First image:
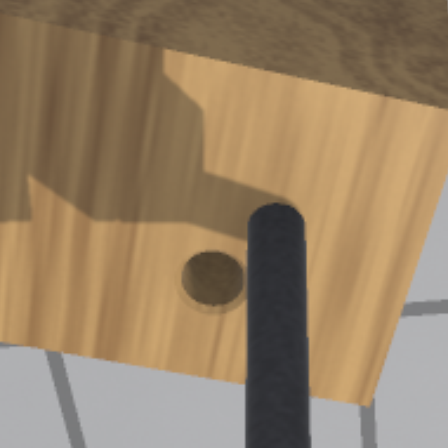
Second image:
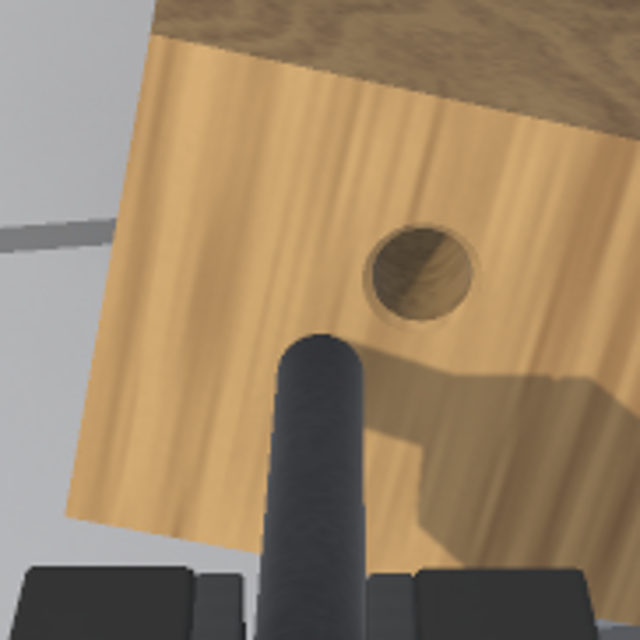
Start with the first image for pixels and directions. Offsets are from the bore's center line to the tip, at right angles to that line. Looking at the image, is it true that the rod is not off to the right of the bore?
No
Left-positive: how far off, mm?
-6 mm
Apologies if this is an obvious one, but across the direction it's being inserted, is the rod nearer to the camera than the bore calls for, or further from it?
nearer
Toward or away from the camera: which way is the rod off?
Toward the camera
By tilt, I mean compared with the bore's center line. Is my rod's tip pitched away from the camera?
No.
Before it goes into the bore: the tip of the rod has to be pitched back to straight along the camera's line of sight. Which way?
Away from the lens
